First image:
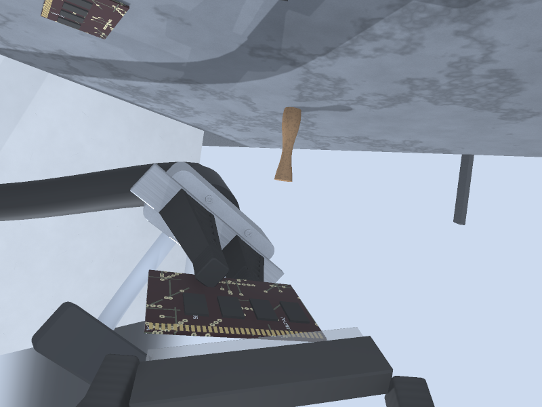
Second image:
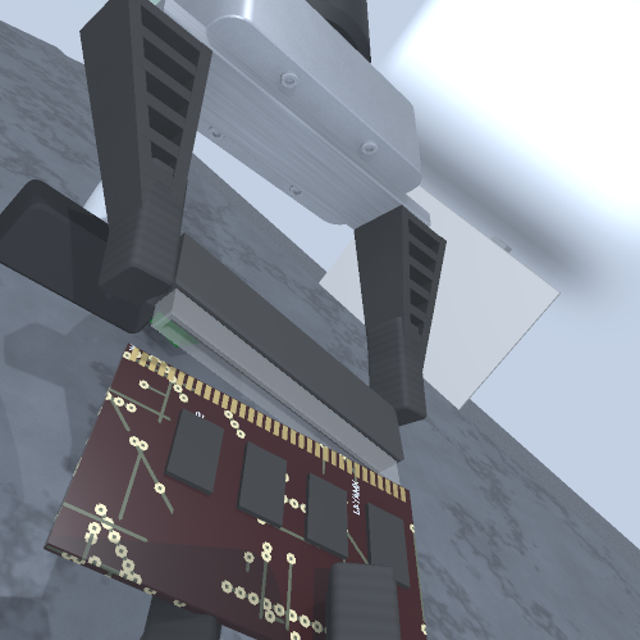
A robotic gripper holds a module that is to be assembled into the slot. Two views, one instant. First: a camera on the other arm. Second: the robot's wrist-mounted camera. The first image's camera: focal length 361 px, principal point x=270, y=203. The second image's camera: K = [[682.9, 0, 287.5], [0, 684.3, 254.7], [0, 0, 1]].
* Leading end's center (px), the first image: x=243, y=336
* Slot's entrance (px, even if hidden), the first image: x=257, y=344
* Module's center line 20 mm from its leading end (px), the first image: x=233, y=306
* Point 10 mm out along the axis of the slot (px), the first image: x=253, y=326
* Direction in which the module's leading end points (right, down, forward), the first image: [0.28, 0.28, -0.92]
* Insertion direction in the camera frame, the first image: [0.18, 0.29, -0.94]
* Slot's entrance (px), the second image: x=288, y=414
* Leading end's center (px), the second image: x=275, y=422
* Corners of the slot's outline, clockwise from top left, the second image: x=160, y=327, x=172, y=319, x=392, y=485, x=381, y=491
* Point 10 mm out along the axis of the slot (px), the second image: x=289, y=453
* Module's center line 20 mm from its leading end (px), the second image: x=267, y=504
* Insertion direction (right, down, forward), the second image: [-0.01, -0.59, 0.81]
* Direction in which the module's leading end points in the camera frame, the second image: [0.05, -0.52, 0.85]
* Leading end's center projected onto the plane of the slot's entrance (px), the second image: x=275, y=403
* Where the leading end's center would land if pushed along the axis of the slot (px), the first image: x=245, y=346
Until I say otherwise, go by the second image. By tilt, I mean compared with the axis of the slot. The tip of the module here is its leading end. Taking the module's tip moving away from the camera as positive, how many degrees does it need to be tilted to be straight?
-5°
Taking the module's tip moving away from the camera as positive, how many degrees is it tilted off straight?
5°
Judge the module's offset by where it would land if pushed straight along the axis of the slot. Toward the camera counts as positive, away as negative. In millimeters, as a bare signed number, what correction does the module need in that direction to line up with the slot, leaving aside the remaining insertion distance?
-3.4
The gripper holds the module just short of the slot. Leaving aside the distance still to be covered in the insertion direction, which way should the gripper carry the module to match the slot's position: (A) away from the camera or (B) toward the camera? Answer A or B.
A
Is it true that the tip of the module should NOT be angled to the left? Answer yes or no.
no
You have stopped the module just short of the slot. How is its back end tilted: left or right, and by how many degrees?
Left, 4°
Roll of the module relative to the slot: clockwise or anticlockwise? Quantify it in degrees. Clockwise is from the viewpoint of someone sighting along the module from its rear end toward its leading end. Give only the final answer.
Anticlockwise, 15°
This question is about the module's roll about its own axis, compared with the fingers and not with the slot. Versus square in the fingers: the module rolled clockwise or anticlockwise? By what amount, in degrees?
Clockwise, 31°
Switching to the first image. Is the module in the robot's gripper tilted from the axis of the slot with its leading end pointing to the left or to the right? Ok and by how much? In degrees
Right, 6°
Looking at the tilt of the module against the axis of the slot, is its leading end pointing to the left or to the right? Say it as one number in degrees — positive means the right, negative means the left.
6
